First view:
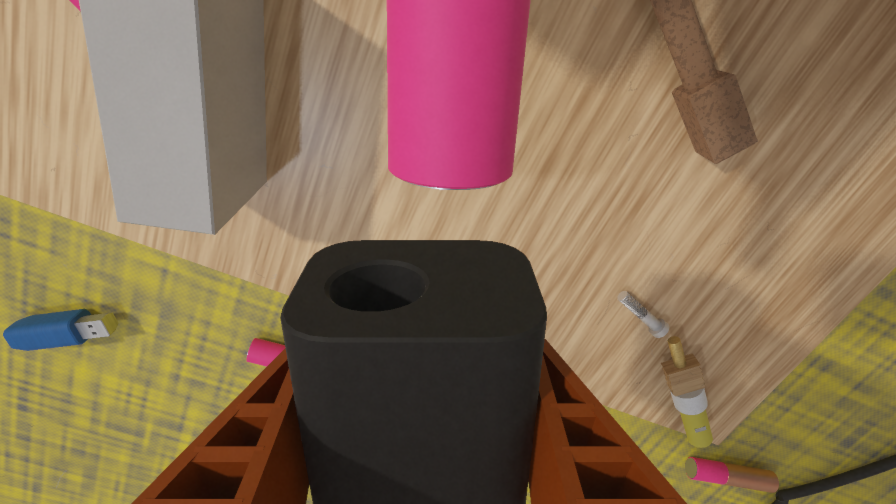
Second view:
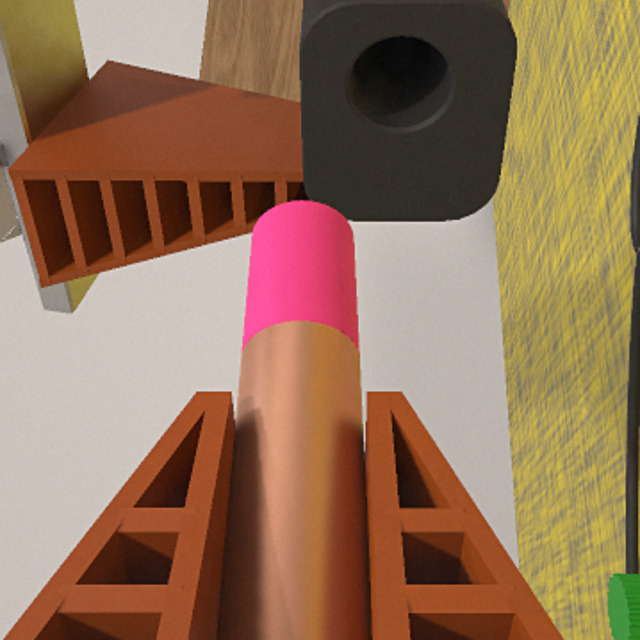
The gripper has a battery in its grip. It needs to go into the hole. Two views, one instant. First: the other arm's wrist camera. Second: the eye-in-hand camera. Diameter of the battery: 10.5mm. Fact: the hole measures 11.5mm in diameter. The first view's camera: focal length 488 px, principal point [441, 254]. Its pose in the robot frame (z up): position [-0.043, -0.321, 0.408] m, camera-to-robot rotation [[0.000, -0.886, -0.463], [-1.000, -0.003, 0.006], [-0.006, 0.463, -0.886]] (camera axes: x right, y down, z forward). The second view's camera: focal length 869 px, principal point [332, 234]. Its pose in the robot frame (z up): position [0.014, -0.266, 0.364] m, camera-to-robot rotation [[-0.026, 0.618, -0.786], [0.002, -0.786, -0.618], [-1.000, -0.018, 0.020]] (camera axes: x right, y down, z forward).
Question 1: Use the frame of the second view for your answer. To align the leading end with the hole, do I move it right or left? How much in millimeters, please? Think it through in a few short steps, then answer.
Leading end at [303, 238], hole at [400, 85]
Gap along the axis ≈ 16.8 mm
Pushed straight in, it lands at [307, 149]
Its miss has a component of 94.5 px left
Scale that way ≈ 8.7 px/mm
Offset = 94.5 / 8.7 = 10.9 mm
=> Right, 10.9 mm

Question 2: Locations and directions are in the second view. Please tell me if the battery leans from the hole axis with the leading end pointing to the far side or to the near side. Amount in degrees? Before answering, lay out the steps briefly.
If it were straight, the battery would be seen about 39° from end-on
It's seen about 41° from end-on
Its rear end leans 41 - 39 = 2° to the far side, so its leading end points to the near side
=> Near side, 2°

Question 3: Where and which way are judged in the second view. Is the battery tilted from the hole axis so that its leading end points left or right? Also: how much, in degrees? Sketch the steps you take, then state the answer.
Leading end at [303, 238]
30 mm back along its center line: [298, 494]
If it were straight, that would be at [290, 485]
The difference has a component of 6.3 px right
At about 13.13 px/mm, that's 6.3 / 13.13 = 0.5 mm
Its rear end leans asin(0.5 / 30) = 1° that way, so its leading end points left
=> Left, 1°

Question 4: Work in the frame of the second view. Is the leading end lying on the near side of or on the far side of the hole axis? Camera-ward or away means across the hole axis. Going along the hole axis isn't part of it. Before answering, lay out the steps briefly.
The second view: leading end at [303, 238], hole at [400, 85]
The first view: leading end at [450, 172], hole at [377, 283]
Let g be the gap along the axis, d the offset away from the second view's camera, and s the offset to the right in the second view
s ≈ -10.9 mm
In the second view it looks 14.0 mm out along the axis: 0.48 g + 0.87 d + 0.1 s = 14.0
In the first view it looks 8.9 mm out along the axis: 0.87 g - 0.06 d + 0.49 s = 8.9
Solving: g = 16.9 mm, d = 8.0 mm
=> Far side
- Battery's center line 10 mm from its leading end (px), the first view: [456, 44]
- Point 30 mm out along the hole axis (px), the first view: [358, 0]
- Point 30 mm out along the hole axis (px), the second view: [420, 257]
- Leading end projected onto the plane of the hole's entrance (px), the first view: [448, 335]

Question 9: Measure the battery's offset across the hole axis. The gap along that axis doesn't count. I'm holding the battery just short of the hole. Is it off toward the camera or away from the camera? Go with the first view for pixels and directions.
It's off toward the camera.

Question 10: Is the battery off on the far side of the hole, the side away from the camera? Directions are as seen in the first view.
No

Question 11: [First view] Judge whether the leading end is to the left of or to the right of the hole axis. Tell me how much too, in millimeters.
Right, 7.6 mm

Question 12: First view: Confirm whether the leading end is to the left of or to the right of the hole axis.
Right
